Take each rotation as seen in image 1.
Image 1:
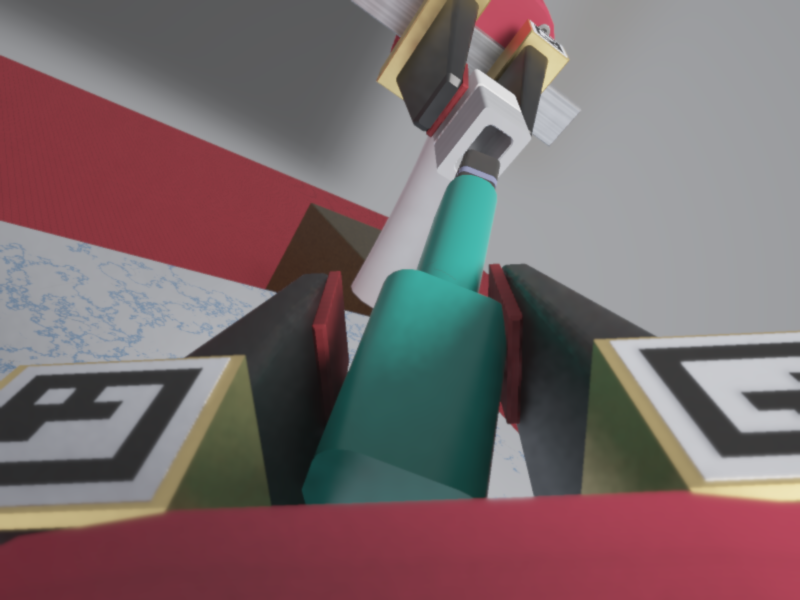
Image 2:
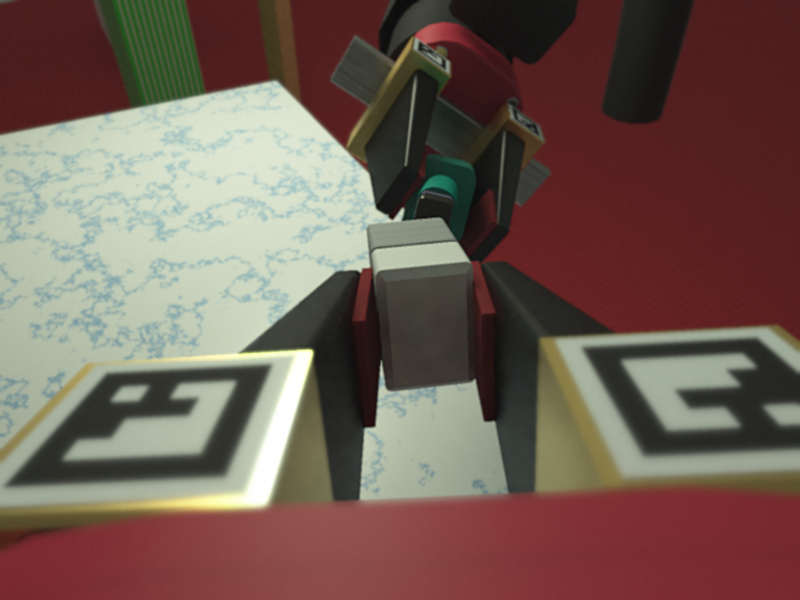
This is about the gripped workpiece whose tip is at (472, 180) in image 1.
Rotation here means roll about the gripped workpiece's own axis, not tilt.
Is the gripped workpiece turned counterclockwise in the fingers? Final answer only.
no
